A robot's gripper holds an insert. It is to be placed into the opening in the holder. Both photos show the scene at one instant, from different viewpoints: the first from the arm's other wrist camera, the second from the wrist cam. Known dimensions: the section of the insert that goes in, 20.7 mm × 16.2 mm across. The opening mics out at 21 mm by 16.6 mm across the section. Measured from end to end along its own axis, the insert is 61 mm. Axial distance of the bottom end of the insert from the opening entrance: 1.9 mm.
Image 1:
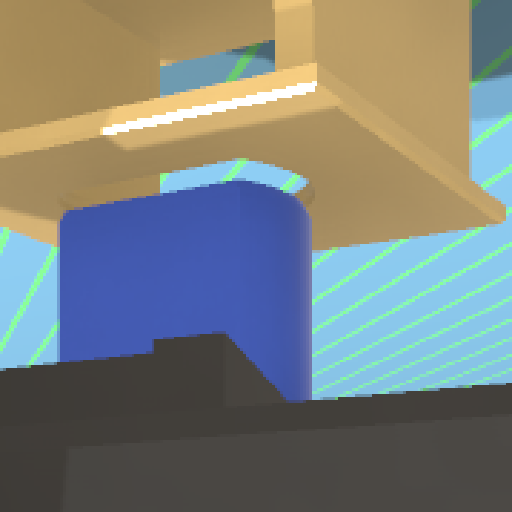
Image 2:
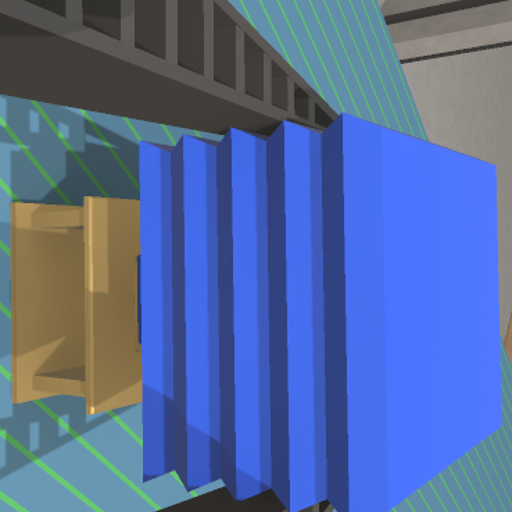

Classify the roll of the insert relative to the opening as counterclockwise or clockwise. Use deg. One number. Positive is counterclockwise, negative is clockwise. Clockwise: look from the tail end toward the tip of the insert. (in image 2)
0
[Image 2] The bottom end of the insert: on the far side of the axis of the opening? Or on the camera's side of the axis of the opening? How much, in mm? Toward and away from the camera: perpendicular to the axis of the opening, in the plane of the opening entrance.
1.8 mm to the camera's side
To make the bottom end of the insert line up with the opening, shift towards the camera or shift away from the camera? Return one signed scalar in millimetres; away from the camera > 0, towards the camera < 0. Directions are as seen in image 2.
1.8
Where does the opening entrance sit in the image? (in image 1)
[184, 197]
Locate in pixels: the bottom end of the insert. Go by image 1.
[185, 213]
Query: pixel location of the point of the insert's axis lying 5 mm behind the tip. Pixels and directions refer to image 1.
[185, 273]
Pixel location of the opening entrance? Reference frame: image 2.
[158, 302]
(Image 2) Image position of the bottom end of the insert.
[158, 297]
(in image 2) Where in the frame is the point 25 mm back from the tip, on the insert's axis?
[261, 299]
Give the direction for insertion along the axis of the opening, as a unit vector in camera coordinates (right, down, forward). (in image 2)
[-0.86, 0.02, 0.51]
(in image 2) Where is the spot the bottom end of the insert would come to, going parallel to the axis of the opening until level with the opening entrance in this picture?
[152, 297]
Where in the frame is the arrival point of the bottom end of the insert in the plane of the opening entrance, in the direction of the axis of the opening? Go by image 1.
[185, 190]
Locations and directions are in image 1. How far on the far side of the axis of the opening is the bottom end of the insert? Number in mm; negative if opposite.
-2.0
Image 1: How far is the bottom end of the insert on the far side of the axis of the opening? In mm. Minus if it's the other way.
-2.0
